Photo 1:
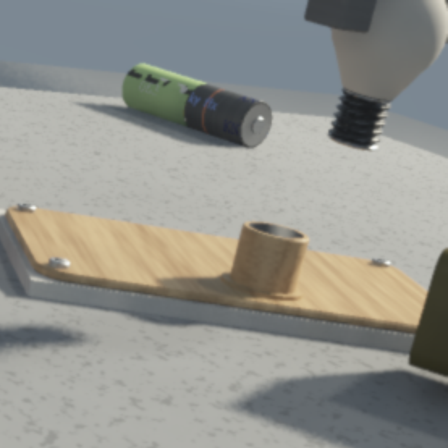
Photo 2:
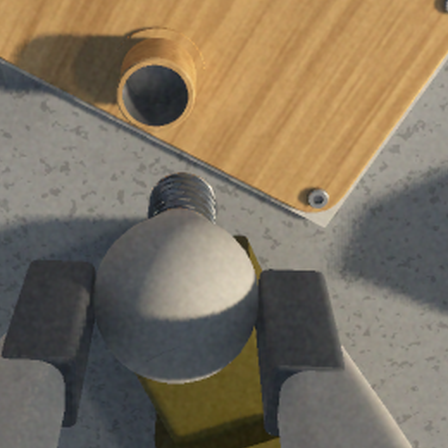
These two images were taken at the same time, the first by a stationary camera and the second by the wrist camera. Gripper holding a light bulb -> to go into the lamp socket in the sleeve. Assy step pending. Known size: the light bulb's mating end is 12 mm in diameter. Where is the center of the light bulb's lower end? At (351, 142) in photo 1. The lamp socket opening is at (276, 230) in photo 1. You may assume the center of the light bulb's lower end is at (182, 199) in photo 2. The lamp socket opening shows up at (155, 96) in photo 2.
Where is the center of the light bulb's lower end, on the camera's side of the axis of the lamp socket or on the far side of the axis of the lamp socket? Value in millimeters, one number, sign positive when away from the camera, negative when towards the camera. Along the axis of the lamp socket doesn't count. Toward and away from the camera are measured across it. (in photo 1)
-2.0
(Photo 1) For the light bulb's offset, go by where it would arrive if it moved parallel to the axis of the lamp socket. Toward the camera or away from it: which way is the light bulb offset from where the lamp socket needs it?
Toward
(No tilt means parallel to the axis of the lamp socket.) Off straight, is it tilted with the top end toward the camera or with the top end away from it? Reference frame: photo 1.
Top toward
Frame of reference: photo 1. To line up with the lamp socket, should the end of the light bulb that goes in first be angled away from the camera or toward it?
toward
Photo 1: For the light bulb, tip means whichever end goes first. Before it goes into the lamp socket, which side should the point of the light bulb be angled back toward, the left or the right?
It should be angled back toward the right.
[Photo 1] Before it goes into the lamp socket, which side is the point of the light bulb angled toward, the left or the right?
It's angled toward the left.
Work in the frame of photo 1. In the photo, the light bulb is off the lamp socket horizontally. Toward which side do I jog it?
The left side
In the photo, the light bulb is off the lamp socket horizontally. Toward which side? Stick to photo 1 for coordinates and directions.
The right side
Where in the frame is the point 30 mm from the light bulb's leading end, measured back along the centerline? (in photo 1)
(394, 12)
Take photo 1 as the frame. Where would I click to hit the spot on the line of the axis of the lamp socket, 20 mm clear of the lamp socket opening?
(297, 146)
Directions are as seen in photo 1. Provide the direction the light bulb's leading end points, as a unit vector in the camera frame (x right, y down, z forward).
[-0.20, 0.89, 0.40]
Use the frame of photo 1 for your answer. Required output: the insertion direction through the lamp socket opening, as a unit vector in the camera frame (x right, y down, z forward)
[-0.17, 0.93, 0.33]
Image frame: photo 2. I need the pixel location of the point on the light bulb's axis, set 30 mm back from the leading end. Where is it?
(175, 311)
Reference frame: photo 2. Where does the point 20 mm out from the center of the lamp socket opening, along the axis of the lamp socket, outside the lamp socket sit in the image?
(150, 138)
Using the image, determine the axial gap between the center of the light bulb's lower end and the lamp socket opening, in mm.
23.8 mm
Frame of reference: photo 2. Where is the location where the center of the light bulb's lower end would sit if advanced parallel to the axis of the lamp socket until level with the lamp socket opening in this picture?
(185, 142)
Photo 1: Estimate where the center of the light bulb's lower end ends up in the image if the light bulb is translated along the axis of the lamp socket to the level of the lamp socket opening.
(324, 243)
